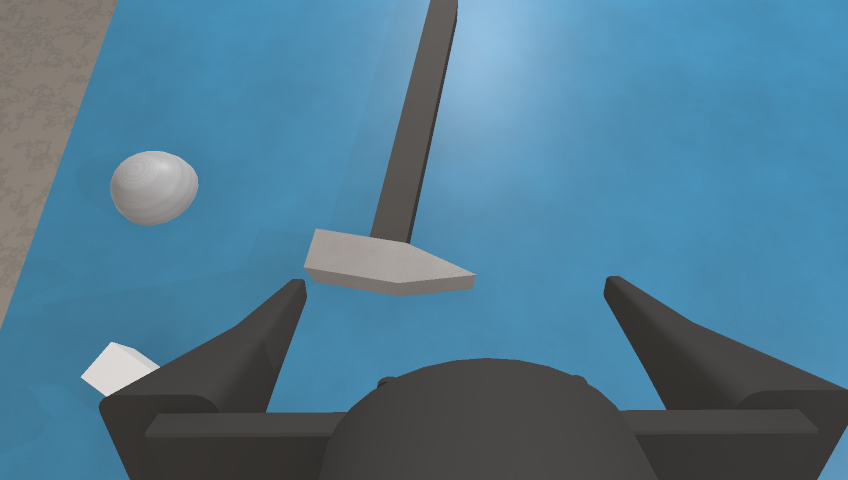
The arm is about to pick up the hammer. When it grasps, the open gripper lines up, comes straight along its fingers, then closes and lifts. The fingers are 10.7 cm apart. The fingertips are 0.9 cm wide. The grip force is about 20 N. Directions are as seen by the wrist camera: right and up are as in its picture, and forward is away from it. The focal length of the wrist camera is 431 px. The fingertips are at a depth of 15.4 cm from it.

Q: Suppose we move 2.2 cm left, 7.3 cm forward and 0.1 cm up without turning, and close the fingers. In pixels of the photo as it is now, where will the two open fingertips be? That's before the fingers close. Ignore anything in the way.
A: (301, 271) and (504, 269)

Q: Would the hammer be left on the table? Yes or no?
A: No

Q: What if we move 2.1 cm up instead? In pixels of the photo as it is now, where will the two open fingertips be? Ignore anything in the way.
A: (305, 231) and (604, 228)

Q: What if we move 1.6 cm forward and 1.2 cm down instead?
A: (318, 315) and (589, 312)

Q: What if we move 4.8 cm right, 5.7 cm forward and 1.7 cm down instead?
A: (435, 310) and (654, 308)

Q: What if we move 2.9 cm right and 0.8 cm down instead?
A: (385, 309) and (684, 307)
